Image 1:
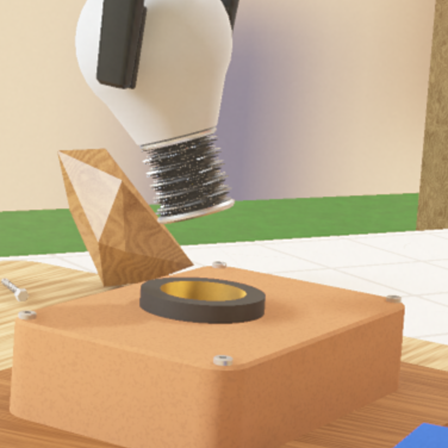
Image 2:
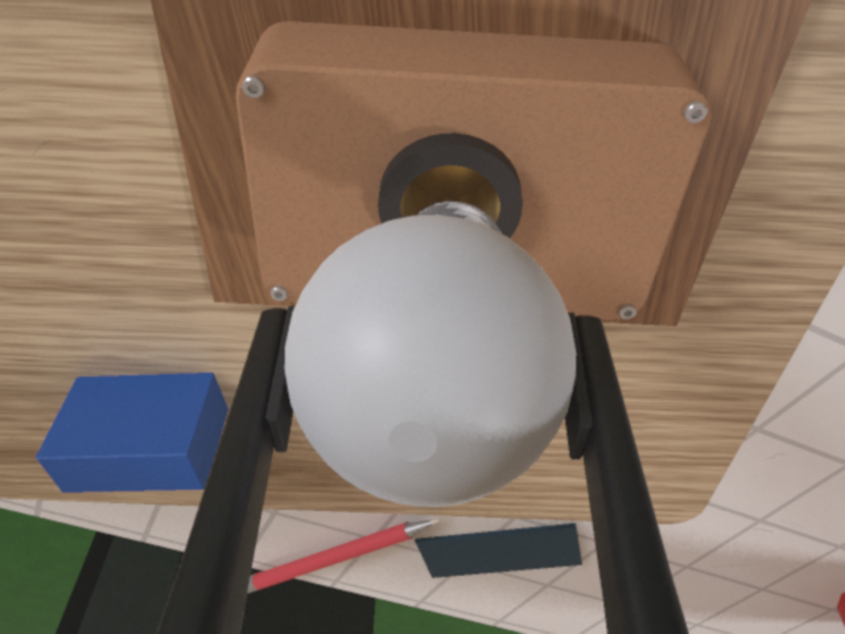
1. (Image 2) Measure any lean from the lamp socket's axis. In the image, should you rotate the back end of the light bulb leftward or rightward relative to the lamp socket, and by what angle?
Rightward, 4°
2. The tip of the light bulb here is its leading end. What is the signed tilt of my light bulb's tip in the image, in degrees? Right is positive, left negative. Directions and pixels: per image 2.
4°
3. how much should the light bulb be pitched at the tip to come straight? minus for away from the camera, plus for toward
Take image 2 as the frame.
+18°
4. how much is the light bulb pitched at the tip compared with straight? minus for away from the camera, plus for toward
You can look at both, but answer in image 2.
-18°
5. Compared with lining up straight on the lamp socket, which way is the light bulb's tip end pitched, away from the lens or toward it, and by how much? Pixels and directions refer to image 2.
Away from the lens, 18°
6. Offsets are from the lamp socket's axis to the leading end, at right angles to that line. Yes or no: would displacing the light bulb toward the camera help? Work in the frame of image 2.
No
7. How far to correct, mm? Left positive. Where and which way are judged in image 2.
0.6 mm
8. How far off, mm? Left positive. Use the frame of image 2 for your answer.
-0.6 mm
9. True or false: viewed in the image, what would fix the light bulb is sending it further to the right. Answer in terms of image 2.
False
